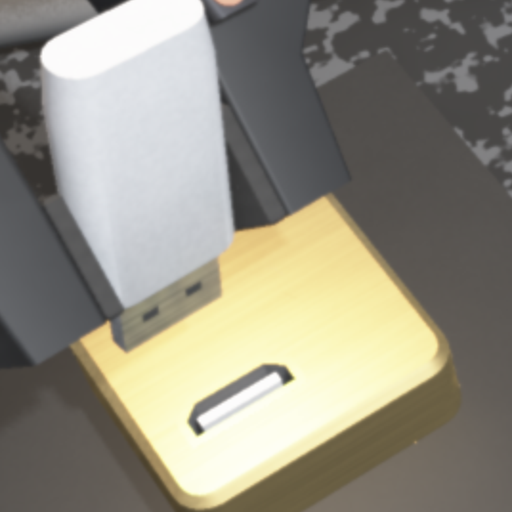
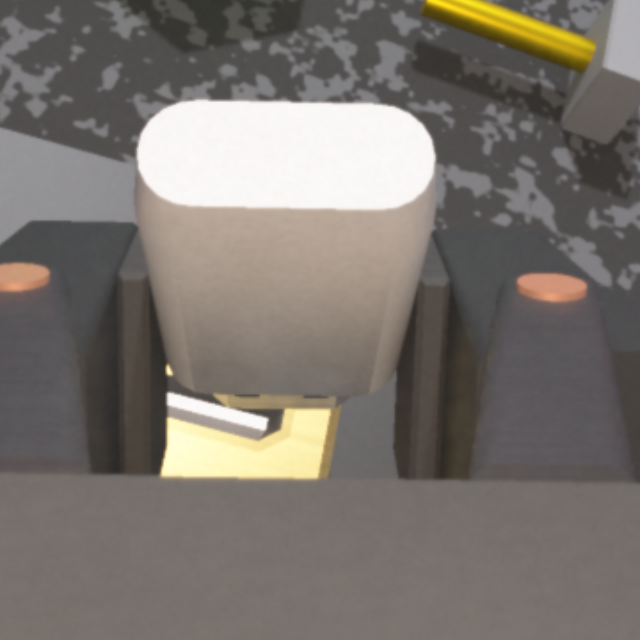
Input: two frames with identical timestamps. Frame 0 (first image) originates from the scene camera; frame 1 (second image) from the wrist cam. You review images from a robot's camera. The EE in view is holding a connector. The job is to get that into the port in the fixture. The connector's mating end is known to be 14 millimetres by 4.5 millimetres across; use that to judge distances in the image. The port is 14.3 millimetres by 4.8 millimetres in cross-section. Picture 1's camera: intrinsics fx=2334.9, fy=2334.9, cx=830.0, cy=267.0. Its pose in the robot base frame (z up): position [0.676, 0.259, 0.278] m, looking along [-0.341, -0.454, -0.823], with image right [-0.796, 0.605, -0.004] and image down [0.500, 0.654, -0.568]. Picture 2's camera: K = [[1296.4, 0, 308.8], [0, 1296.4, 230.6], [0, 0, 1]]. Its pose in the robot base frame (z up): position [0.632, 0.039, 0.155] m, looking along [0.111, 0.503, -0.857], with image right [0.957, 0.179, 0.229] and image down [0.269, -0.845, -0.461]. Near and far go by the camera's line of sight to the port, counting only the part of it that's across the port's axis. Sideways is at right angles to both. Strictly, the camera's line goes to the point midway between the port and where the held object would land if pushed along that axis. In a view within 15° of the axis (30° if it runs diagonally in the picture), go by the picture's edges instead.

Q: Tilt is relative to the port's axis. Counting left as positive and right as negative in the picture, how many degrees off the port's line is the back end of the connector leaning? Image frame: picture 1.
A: -10°

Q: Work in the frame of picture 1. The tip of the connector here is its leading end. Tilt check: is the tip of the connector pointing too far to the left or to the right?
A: left

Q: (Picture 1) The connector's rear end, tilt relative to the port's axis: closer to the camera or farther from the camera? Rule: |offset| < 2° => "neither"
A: farther

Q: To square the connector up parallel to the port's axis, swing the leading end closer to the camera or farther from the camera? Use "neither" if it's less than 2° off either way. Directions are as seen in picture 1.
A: farther
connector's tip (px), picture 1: x=163, y=316

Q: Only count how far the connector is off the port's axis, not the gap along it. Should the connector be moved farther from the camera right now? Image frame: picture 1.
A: No
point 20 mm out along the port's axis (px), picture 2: x=253, y=334
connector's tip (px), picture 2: x=281, y=386
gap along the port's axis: 17.8 mm
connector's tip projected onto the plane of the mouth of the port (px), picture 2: x=246, y=447
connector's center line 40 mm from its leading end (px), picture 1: x=127, y=62
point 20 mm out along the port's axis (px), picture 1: x=202, y=308
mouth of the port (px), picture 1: x=238, y=395

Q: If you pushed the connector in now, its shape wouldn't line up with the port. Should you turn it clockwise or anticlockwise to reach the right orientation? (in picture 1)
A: Turn it clockwise.
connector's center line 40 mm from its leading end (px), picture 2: x=285, y=185
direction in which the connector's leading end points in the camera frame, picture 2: [-0.03, 0.44, 0.90]
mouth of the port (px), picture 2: x=217, y=408
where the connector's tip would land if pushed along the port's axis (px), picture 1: x=197, y=393
